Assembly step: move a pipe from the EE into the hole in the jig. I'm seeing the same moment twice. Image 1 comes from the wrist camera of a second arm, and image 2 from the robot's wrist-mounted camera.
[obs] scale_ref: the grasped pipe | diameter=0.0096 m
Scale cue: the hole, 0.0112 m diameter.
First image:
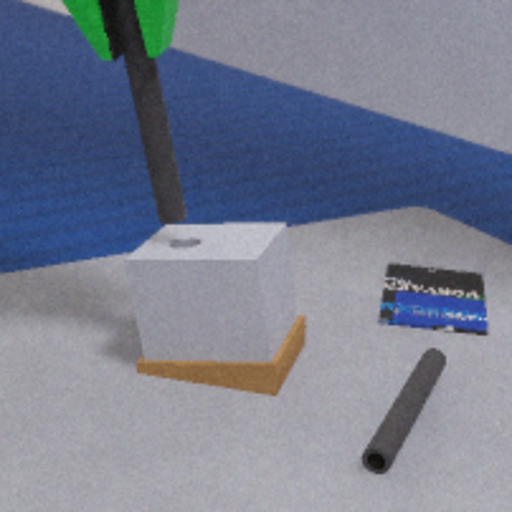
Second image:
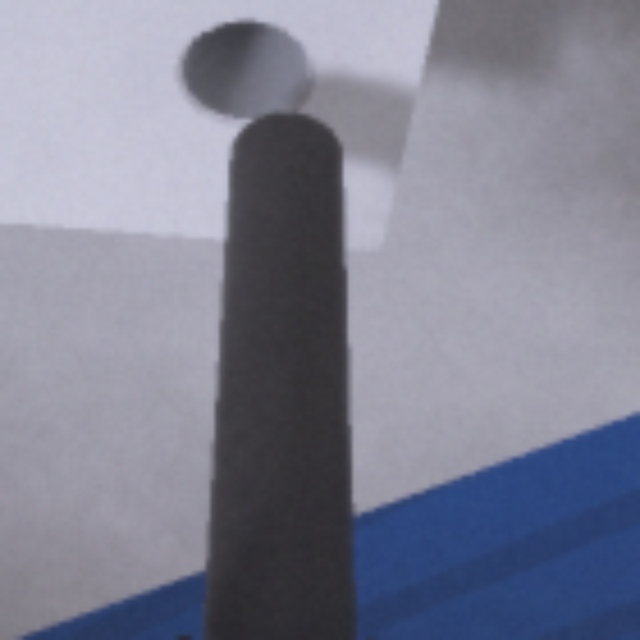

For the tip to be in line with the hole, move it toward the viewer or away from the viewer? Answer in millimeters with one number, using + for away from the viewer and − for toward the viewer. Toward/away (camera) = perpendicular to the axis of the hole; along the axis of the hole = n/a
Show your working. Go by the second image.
The second image: tip at (286, 158), hole at (246, 75)
The first image: tip at (173, 218), hole at (185, 242)
Let g be the gap along the axis, d the offset away from the second image's camera, and s the offset to the right in the second image
s ≈ 3.6 mm
In the second image it looks 6.9 mm out along the axis: 0.66 g + 0.76 d - 0.01 s = 6.9
In the first image it looks 8.8 mm out along the axis: 0.96 g + 0.28 d + 0.09 s = 8.8
Solving: g = 8.3 mm, d = 2.0 mm
Answer: -2.0
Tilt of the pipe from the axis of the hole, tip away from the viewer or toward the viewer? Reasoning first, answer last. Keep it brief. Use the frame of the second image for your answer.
If it were straight, the pipe would be seen about 44° from end-on
It's seen about 37° from end-on
Its rear end leans 44 - 37 = 7° toward the viewer, so its tip points away from the viewer
Answer: away
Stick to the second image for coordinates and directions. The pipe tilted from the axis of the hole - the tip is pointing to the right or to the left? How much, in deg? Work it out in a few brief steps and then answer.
Tip at (286, 158)
30 mm back along its center line: (282, 413)
If it were straight, that would be at (285, 444)
The difference has a component of 4.0 px to the left
At about 13.84 px/mm, that's 4.0 / 13.84 = 0.3 mm
Its rear end leans asin(0.3 / 30) = 1° that way, so its tip points to the right
Answer: 1° right
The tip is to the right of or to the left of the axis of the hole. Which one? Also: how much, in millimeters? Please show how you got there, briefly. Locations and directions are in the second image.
Tip at (286, 158), hole at (246, 75)
Gap along the axis ≈ 8.3 mm
Pushed straight in, it lands at (286, 93)
Its miss has a component of 40.7 px to the right
Scale that way ≈ 11.34 px/mm
Offset = 40.7 / 11.34 = 3.6 mm
Answer: 3.6 mm right
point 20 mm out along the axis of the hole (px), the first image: (176, 186)
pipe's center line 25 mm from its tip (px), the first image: (158, 148)
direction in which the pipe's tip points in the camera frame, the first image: [0.06, 0.83, 0.56]
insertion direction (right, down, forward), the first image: [0.06, 0.89, 0.46]
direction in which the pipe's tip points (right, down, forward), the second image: [0.04, -0.68, 0.73]
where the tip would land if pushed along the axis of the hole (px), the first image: (177, 241)
